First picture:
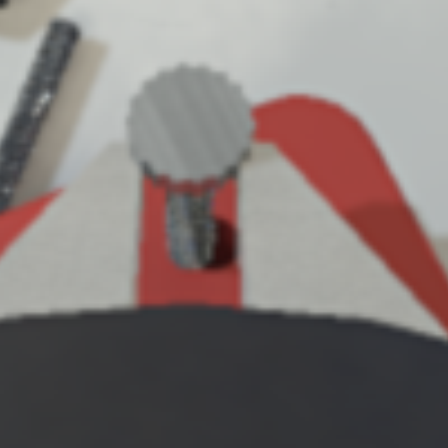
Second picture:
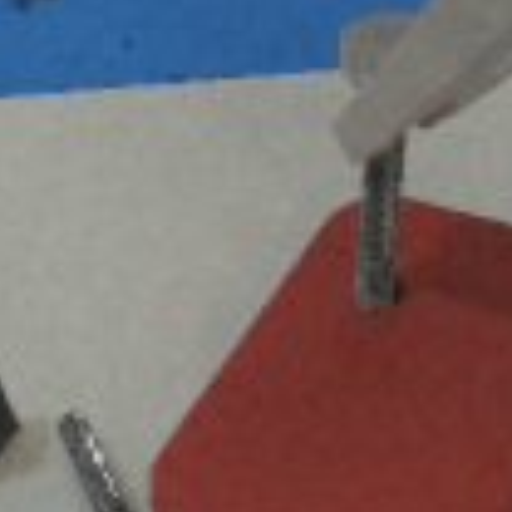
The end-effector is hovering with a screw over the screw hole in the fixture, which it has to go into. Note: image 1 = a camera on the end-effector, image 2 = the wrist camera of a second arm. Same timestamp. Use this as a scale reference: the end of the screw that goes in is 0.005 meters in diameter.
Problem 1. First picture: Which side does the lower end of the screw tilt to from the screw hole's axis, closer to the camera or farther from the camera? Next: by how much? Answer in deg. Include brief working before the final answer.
Lower end at (189, 249)
30 mm back along its center line: (189, 148)
If it were straight, that would be at (189, 148)
The difference has a component of 0.0 px closer to the camera
At about 9.69 px/mm, that's 0.0 / 9.69 = 0.0 mm
Its upper end leans asin(0.0 / 30) = 0° that way
Final answer: 0°
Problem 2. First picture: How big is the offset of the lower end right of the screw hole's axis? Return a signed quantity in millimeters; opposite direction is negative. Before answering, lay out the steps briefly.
Lower end at (189, 249), screw hole at (211, 243)
Gap along the axis ≈ 0.2 mm
Pushed straight in, it lands at (189, 250)
Its miss has a component of 22.4 px left
Scale that way ≈ 9.09 px/mm
Offset = 22.4 / 9.09 = 2.5 mm
Final answer: -2.5
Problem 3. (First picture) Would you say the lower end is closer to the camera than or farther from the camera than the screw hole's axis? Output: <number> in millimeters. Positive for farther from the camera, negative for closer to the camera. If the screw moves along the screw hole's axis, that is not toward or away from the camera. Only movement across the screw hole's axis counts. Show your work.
The first picture: lower end at (189, 249), screw hole at (211, 243)
The second picture: lower end at (372, 301), screw hole at (382, 291)
Let g be the gap along the axis, d the offset away from the first picture's camera, and s the offset to the right in the first picture
s ≈ -2.5 mm
In the first picture it looks -0.8 mm out along the axis: 0.33 g + 0.95 d + 0.02 s = -0.8
In the second picture it looks -1.3 mm out along the axis: 0.8 g + 0.42 d + 0.43 s = -1.3
Solving: g = 0.2 mm, d = -0.8 mm
Final answer: -0.8
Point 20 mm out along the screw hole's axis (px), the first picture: (214, 178)
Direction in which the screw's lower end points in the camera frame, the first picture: [0.00, 0.38, 0.93]
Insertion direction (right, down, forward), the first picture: [0.00, 0.38, 0.93]
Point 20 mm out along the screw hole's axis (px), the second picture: (393, 157)
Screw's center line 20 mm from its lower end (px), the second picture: (383, 167)
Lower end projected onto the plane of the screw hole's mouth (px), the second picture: (372, 302)
